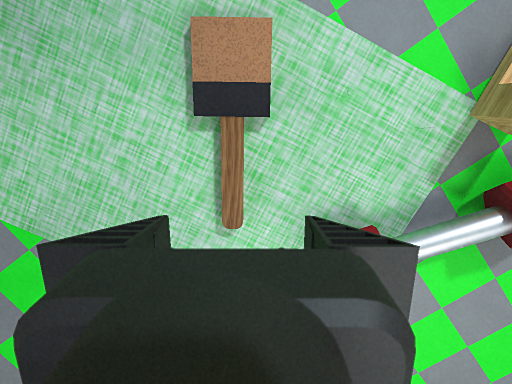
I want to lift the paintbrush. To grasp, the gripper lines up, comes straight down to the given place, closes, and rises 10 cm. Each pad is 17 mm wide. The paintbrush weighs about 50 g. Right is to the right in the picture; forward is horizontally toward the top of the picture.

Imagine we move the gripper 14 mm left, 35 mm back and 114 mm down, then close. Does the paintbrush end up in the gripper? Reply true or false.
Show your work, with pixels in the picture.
Open fingertips: (192, 217) and (267, 217)
Their height above the table: 19 mm
Way in: clear.
Between the pads: nothing. They close 7 mm short of it.
Answer: false
